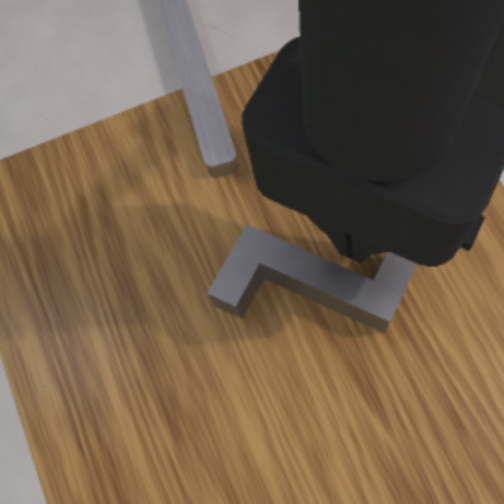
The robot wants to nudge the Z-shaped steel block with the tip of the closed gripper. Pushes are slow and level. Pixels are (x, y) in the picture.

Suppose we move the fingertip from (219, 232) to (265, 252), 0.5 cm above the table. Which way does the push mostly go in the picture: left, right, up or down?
right

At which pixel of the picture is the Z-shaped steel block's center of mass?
(316, 279)

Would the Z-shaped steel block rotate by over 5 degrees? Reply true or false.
false
